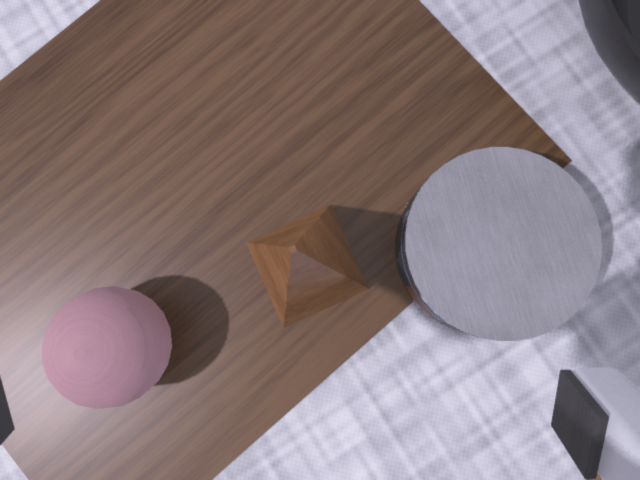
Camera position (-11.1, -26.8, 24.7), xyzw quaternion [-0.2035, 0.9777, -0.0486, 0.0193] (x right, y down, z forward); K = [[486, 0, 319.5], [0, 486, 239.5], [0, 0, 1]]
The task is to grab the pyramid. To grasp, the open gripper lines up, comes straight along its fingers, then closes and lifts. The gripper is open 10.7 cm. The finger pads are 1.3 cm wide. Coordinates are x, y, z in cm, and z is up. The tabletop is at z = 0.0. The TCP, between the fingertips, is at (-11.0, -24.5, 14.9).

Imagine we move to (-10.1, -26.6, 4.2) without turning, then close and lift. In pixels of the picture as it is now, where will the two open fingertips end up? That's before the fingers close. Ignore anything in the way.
(178, 287) and (433, 284)

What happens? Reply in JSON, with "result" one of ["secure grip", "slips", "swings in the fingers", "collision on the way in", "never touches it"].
{"result": "secure grip"}

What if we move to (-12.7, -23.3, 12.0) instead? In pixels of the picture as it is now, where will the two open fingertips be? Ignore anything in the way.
(120, 445) and (545, 443)

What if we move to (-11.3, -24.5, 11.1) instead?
(107, 373) and (498, 370)
